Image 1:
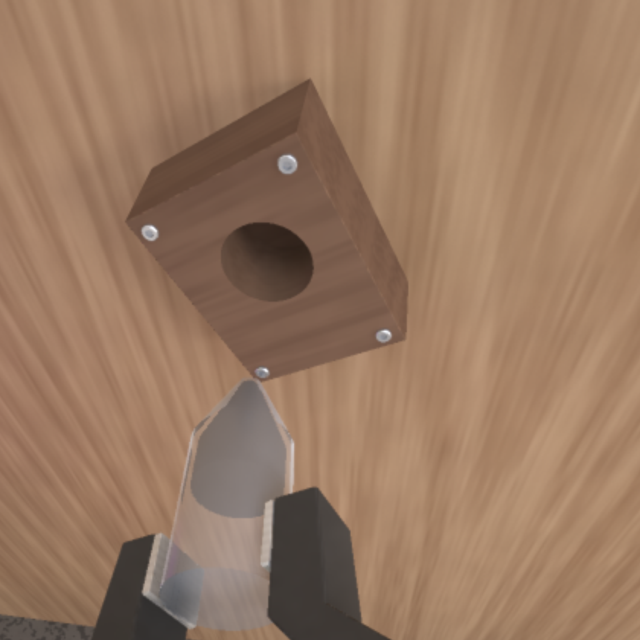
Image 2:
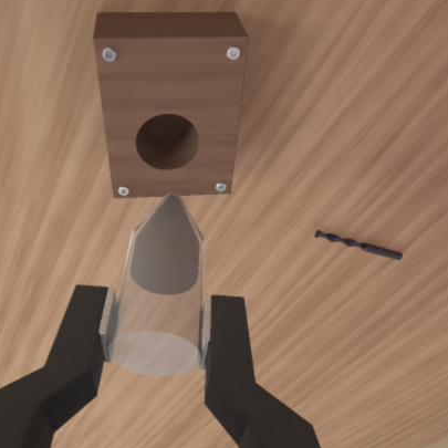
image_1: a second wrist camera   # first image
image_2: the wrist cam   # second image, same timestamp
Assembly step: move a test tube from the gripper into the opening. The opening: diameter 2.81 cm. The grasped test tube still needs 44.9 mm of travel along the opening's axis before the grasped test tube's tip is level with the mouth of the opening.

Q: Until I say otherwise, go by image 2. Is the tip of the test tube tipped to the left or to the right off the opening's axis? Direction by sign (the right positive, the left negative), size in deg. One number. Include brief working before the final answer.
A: Tip at [173, 198]
50 mm back along its center line: [159, 316]
If it were straight, that would be at [185, 310]
The difference has a component of 27.5 px to the left
At about 3.57 px/mm, that's 27.5 / 3.57 = 7.7 mm
Its tail end leans asin(7.7 / 50) = 9° that way, so its tip points to the right
Answer: 9
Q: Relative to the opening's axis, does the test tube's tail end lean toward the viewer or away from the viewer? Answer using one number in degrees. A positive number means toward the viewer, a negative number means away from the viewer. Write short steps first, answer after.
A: Tip at [173, 198]
50 mm back along its center line: [159, 316]
If it were straight, that would be at [185, 310]
The difference has a component of 4.7 px away from the viewer
At about 2.15 px/mm, that's 4.7 / 2.15 = 2.2 mm
Its tail end leans asin(2.2 / 50) = 3° that way, so its tip points toward the viewer
Answer: -3
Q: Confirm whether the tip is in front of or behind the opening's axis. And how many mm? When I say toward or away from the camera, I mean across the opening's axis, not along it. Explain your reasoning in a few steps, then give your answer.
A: Image 2: tip at [173, 198], opening at [167, 143]
Image 1: tip at [250, 385], opening at [266, 264]
Let g be the gap along the axis, d the offset away from image 2's camera, and s the offset to the right in image 2
s ≈ -0.3 mm
In image 2 it looks 19.5 mm out along the axis: 0.52 g + 0.85 d = 19.5
In image 1 it looks 30.1 mm out along the axis: 0.62 g - 0.52 d + 0.58 s = 30.1
Solving: g = 45.0 mm, d = -4.6 mm
Answer: 4.6 mm in front
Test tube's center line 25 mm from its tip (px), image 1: [241, 457]
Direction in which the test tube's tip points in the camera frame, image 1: [0.05, -0.74, 0.67]
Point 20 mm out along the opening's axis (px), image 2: [170, 169]
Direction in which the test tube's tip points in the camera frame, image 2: [0.05, -0.74, 0.67]
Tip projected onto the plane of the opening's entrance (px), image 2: [166, 134]
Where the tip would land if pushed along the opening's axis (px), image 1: [276, 275]
